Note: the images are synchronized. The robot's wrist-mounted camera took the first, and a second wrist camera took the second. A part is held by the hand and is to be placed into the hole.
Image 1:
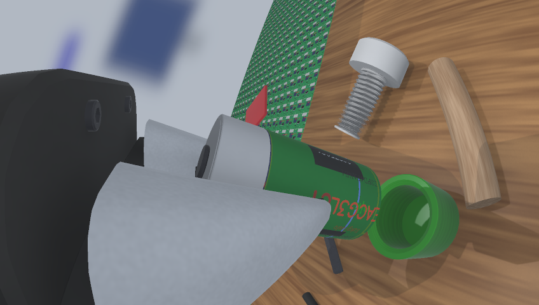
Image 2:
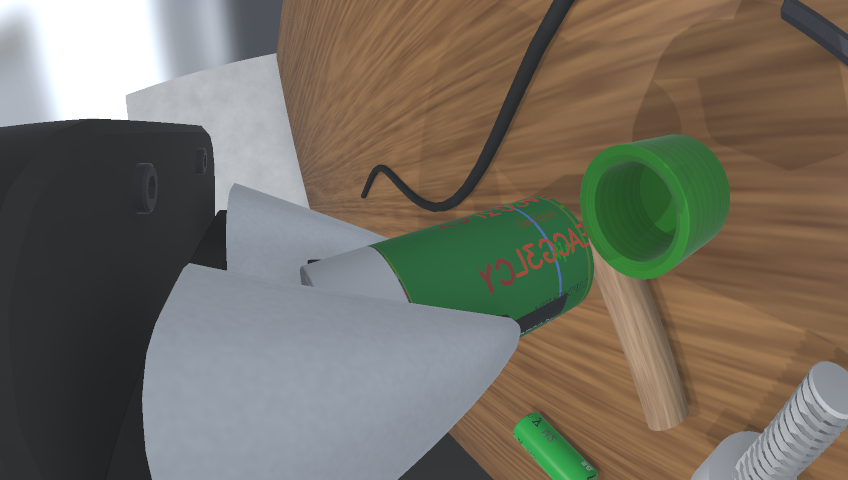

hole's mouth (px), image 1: (398,216)
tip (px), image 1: (352,201)
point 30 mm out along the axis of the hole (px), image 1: (355,206)
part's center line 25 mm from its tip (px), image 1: (290,186)
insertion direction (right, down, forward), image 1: [0.86, 0.29, 0.42]
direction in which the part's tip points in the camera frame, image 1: [0.88, 0.28, 0.37]
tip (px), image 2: (548,253)
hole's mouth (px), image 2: (629,214)
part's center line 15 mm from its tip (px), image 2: (495,276)
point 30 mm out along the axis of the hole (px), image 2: (552,246)
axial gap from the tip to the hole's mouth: 32 mm
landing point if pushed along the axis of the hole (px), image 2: (630,218)
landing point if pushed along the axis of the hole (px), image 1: (399,213)
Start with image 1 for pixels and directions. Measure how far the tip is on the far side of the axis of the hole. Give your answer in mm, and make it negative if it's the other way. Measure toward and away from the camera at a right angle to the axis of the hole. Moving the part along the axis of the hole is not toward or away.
0
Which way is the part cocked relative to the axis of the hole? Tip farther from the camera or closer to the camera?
closer
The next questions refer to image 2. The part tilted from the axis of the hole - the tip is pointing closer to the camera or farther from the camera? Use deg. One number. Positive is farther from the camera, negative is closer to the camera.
3
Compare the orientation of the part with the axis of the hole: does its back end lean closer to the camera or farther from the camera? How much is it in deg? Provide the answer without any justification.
3° closer
